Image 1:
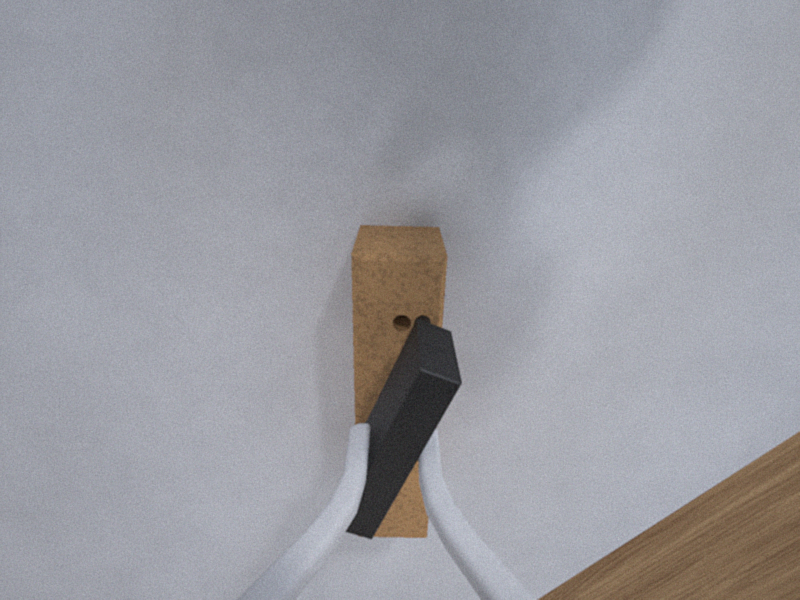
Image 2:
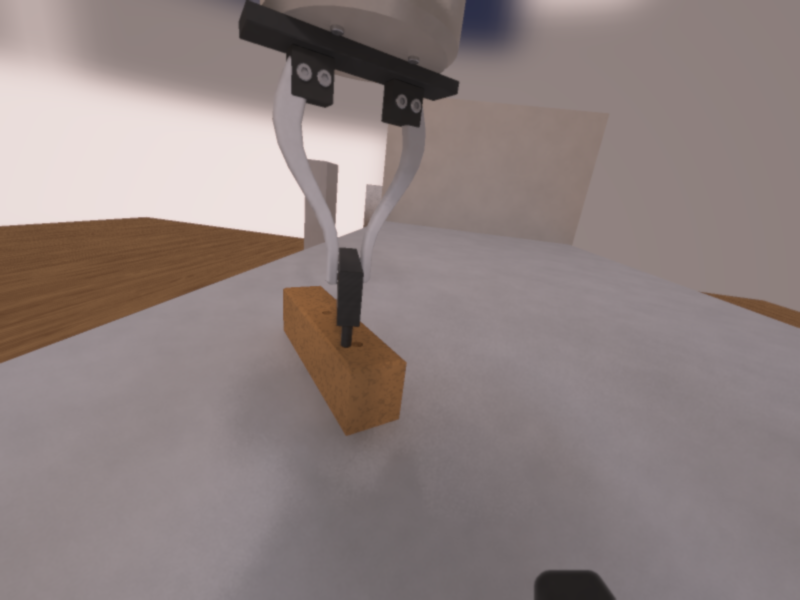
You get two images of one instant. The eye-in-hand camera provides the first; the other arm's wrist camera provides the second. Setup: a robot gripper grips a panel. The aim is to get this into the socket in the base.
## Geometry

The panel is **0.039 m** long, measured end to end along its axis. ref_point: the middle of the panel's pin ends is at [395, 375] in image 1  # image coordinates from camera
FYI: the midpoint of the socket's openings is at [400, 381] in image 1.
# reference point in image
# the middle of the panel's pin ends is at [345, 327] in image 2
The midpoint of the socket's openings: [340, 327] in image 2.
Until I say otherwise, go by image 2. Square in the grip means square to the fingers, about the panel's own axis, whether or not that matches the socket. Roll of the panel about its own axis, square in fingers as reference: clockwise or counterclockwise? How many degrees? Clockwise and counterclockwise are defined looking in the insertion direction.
clockwise, 21°

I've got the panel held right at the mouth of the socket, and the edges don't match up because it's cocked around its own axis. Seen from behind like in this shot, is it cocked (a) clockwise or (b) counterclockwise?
a

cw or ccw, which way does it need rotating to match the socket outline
ccw

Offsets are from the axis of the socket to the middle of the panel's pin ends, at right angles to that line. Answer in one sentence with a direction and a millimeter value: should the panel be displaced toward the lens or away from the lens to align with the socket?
It should be displaced 2 mm away from the lens.

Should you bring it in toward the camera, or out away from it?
Out away from it

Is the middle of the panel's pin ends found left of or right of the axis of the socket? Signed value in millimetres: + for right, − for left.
+2

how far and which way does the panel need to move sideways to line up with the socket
2 mm left

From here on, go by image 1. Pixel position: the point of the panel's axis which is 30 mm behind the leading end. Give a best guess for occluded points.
[394, 438]

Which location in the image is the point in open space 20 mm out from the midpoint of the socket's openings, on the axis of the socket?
[399, 420]

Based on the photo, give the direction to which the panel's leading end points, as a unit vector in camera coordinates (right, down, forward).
[0.00, -0.42, 0.91]

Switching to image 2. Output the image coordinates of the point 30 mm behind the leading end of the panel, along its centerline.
[348, 275]

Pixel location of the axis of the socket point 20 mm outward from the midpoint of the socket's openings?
[342, 292]

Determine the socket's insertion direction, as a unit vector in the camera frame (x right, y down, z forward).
[-0.11, 0.94, 0.31]

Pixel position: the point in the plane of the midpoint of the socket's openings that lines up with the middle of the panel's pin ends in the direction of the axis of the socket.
[345, 328]

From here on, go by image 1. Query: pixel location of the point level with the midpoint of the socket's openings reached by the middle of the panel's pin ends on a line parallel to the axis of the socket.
[395, 374]
